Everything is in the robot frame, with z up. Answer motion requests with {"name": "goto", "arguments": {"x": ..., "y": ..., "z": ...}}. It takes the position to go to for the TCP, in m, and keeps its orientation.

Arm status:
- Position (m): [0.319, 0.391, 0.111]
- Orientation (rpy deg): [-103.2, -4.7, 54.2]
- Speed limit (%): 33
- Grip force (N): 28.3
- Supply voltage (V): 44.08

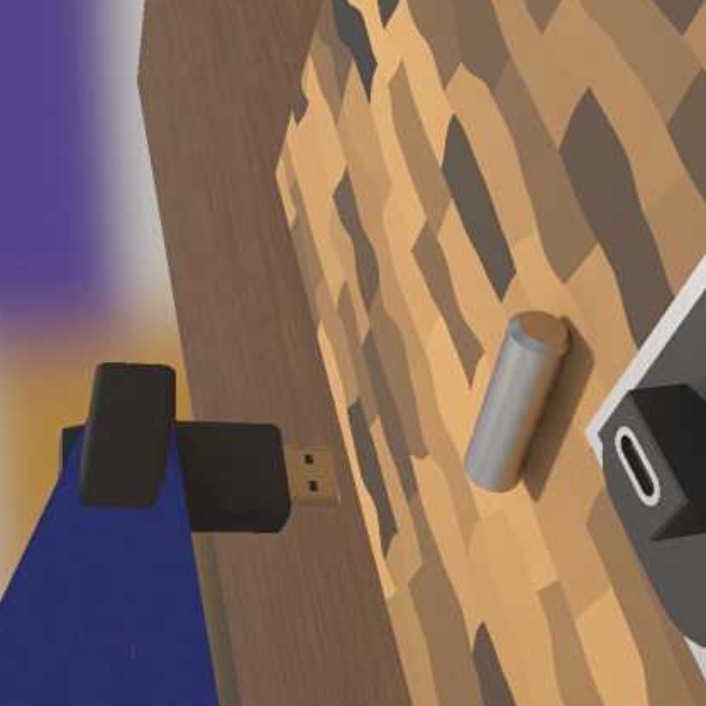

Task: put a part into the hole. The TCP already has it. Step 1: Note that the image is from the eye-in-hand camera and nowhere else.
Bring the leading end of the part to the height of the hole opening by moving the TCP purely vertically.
{"name": "goto", "arguments": {"x": 0.319, "y": 0.391, "z": 0.070}}

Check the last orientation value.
[-103.2, -4.7, 54.2]
